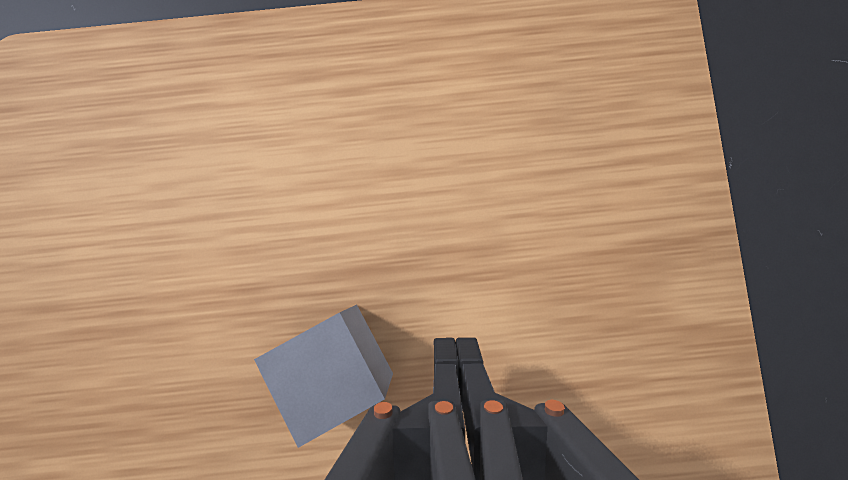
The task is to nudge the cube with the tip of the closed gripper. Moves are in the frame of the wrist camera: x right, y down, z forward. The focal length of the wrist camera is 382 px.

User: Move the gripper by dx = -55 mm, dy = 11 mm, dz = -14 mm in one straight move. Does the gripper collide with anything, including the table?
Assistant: Yes.
